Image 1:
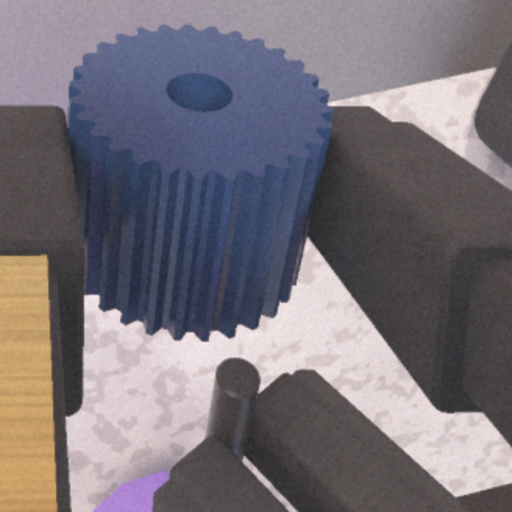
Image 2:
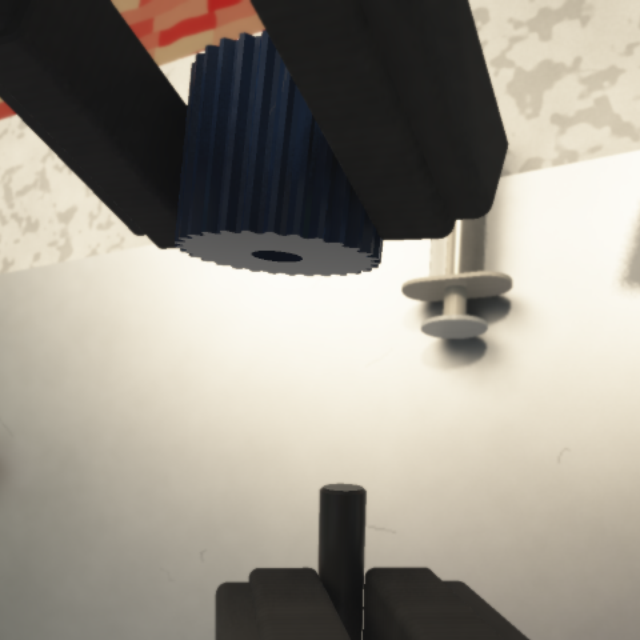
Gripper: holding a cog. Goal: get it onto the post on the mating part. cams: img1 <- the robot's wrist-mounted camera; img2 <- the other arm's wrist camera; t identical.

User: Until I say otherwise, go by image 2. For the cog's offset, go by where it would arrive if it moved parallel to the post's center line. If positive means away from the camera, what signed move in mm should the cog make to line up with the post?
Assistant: -4.4 mm
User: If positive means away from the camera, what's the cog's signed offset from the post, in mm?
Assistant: +4.4 mm
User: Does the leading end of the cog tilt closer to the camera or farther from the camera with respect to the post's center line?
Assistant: Closer
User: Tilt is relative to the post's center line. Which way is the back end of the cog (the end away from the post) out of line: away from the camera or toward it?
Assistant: Away from the camera
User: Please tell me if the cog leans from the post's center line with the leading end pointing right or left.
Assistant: Left
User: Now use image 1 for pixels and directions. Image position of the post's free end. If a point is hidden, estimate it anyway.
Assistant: (238, 375)
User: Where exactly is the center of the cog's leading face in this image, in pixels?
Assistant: (180, 246)
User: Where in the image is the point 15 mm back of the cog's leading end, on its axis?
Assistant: (192, 147)
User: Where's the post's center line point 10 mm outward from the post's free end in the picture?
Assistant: (246, 335)
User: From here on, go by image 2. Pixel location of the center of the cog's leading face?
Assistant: (276, 256)
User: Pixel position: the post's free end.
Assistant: (343, 487)
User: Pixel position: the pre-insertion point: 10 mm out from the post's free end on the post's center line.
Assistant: (345, 412)
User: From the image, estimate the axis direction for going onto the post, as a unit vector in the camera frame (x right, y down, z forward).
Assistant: [0.00, 0.99, 0.17]
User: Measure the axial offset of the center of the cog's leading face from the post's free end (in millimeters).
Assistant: 30.5
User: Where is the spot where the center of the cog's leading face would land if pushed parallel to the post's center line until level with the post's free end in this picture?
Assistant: (274, 480)
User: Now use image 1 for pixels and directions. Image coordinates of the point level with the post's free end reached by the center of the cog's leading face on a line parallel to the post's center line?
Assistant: (165, 382)
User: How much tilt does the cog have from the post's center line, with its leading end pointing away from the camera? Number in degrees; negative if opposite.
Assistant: -7
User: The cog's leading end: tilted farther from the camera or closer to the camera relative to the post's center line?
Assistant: Closer
